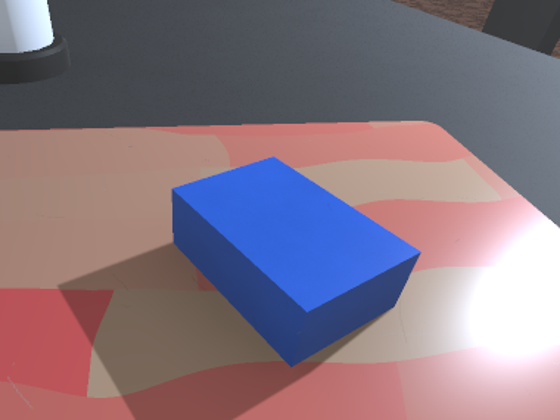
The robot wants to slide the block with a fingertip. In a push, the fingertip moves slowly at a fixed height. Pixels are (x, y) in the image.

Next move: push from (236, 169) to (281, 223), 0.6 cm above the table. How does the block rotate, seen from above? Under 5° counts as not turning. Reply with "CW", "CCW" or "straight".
CW
